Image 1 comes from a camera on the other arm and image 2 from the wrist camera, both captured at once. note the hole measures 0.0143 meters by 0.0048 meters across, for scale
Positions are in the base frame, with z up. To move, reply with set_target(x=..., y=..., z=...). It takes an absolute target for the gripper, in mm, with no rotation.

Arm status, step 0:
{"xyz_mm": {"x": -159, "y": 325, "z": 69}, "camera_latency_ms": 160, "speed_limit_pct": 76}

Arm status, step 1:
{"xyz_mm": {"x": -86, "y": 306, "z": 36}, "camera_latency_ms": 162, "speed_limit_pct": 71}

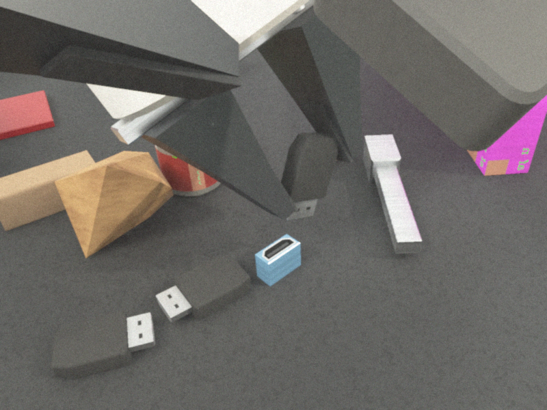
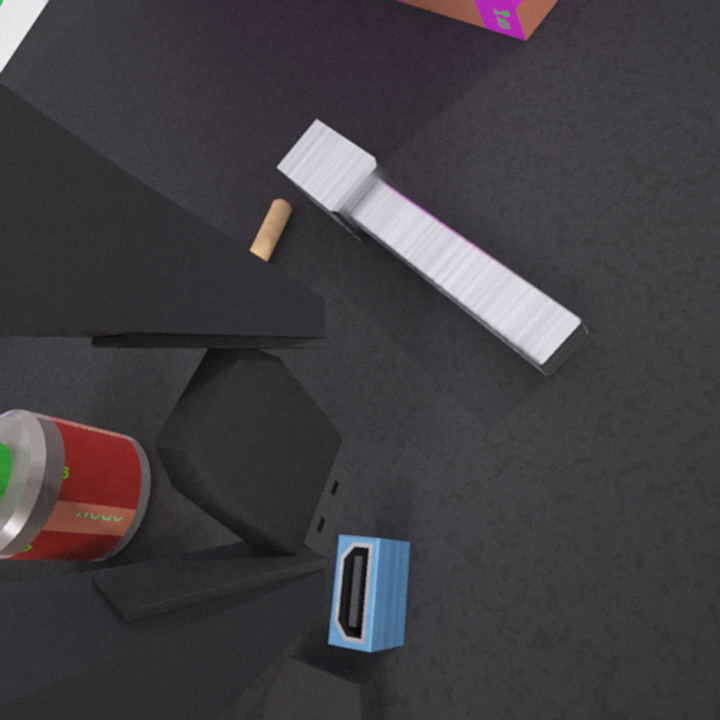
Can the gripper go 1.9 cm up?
set_target(x=-86, y=306, z=55)
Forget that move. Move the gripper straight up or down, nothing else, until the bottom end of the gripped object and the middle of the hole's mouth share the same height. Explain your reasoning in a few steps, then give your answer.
Now at {"x": -86, "y": 306, "z": 36}
Move by {"x": 0, "y": 0, "z": -10}
x: -86 + 0 = -86
y: 306 + 0 = 306
z: 36 - 10 = 26
Answer: set_target(x=-86, y=306, z=26)
